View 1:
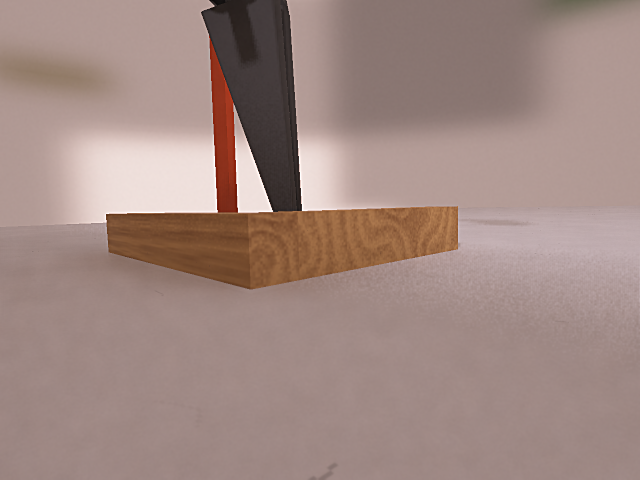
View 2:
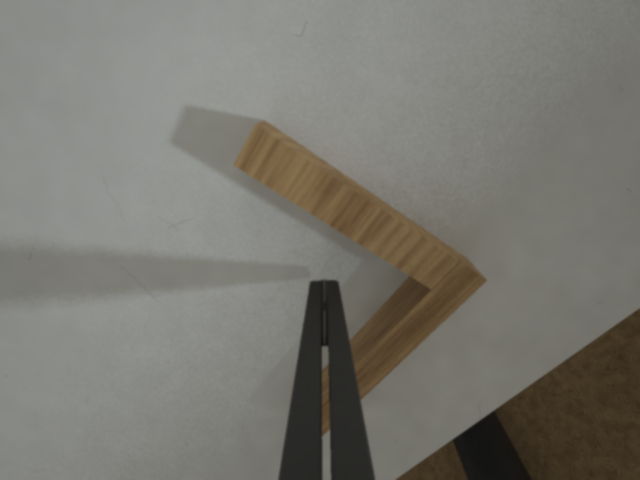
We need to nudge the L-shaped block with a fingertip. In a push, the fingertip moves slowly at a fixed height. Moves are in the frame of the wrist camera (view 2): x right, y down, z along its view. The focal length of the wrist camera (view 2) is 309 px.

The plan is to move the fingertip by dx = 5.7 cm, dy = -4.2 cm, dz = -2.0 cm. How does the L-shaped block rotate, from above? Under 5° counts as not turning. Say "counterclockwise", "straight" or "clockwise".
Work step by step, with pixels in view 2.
The push goes from (324, 284) to (441, 204).
In view 2, it goes mostly right.
The center of mass is at (364, 300).
The push's line passes above the center of mass.
Pushing right, above the center of mass, turns it clockwise.
Answer: clockwise
